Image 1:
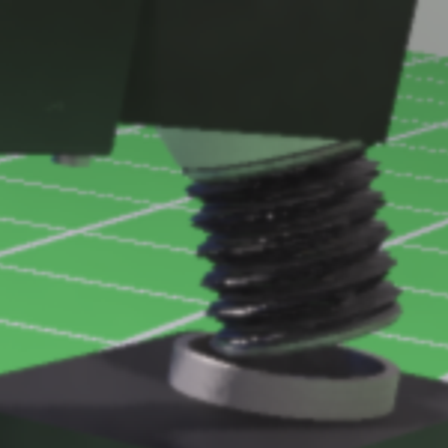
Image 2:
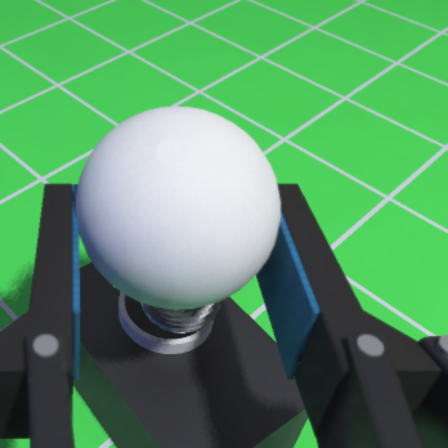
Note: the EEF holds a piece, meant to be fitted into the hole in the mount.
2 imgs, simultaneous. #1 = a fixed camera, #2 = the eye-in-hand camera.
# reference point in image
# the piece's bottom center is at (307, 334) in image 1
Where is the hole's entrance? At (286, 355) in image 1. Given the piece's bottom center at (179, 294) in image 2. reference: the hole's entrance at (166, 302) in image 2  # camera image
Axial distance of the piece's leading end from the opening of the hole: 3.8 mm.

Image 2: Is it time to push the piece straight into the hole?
No. Swing the piece's top 5.1° right and 17.6° to the far side, pivoting on its bottom. Move the piece 3.5 mm left and 1.3 mm to the near side. Then push it straight in.
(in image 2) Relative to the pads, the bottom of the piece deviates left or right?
Right
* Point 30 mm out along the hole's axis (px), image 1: (324, 134)
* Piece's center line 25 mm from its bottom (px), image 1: (277, 151)
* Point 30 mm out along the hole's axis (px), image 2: (177, 237)
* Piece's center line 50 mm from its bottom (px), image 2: (175, 217)
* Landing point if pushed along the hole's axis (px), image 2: (178, 301)
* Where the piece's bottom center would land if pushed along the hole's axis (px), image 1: (302, 361)
